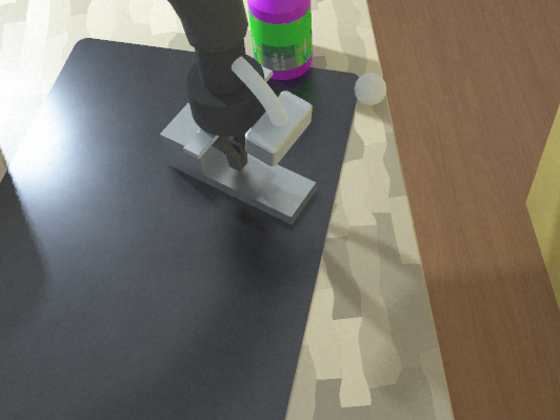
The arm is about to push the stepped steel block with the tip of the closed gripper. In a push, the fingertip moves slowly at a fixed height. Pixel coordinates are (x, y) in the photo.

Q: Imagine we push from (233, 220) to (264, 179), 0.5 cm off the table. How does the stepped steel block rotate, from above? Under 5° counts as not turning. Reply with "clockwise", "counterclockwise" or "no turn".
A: counterclockwise
